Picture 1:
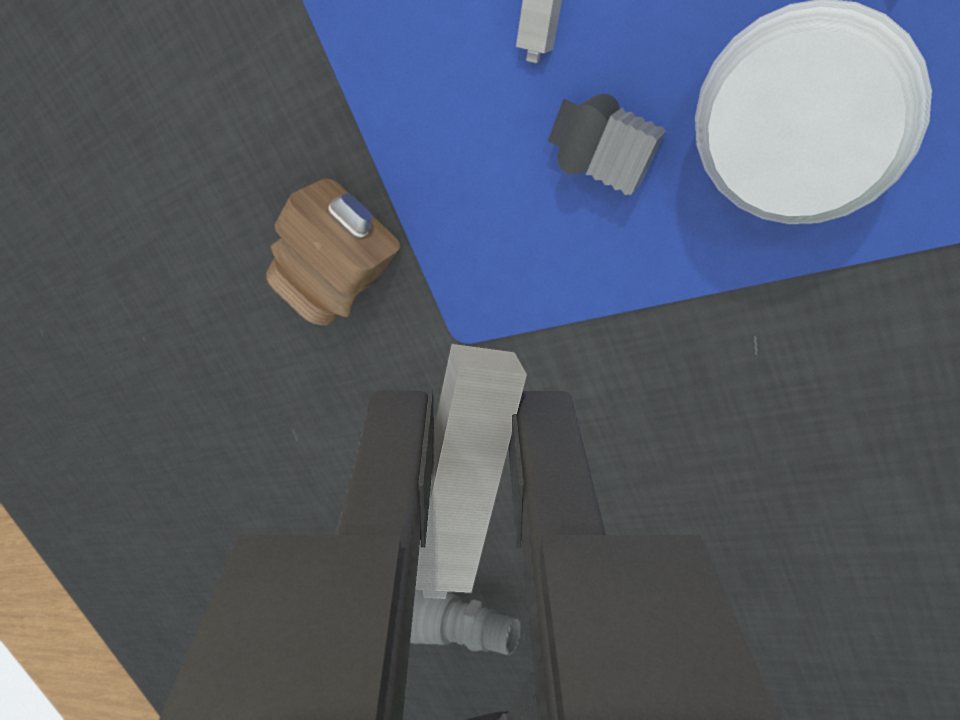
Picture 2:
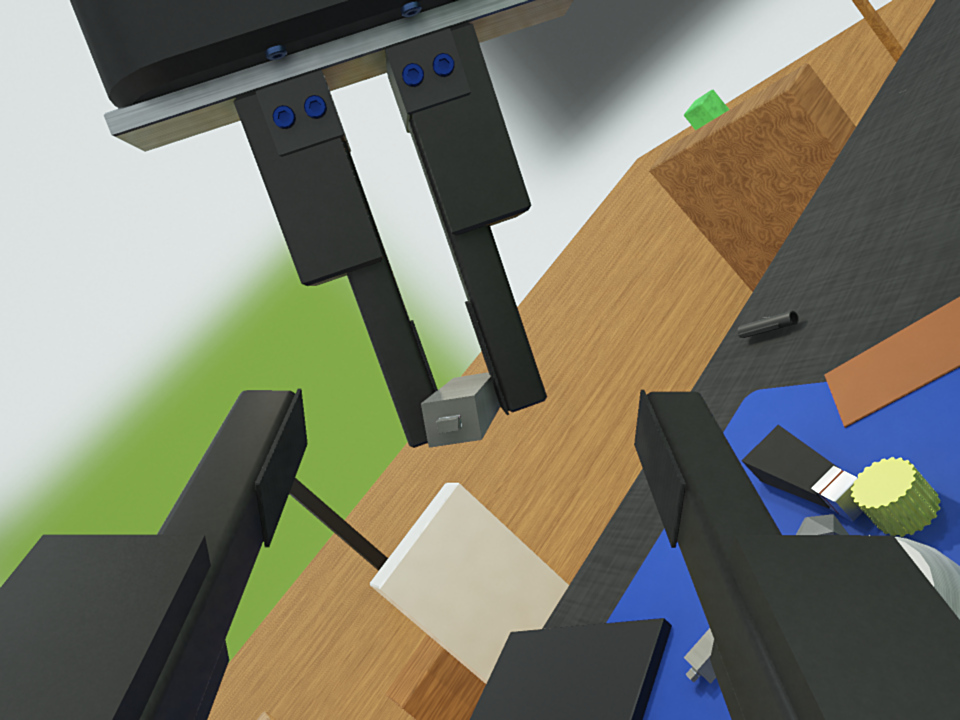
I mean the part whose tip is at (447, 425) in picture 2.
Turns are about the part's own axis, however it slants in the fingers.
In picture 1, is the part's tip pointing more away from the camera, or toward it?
away

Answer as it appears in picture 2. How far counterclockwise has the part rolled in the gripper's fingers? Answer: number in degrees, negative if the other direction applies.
-10

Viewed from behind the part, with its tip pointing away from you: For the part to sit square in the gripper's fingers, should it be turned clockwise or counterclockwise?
clockwise
